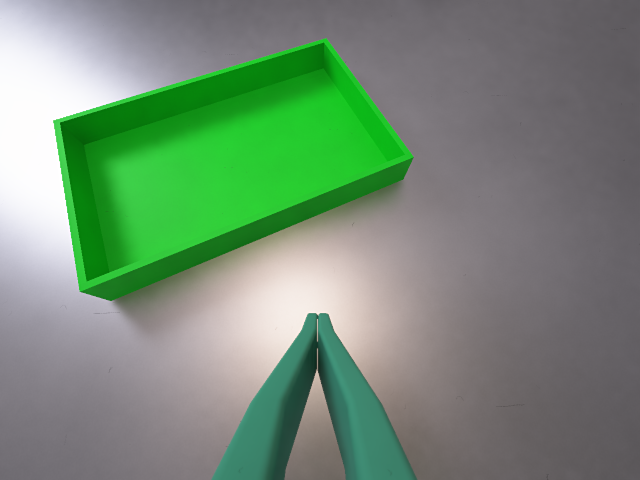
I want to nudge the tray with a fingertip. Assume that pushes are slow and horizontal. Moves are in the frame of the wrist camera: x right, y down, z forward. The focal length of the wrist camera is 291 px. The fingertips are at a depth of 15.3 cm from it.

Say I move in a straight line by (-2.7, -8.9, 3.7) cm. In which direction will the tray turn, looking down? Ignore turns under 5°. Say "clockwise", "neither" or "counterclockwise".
counterclockwise
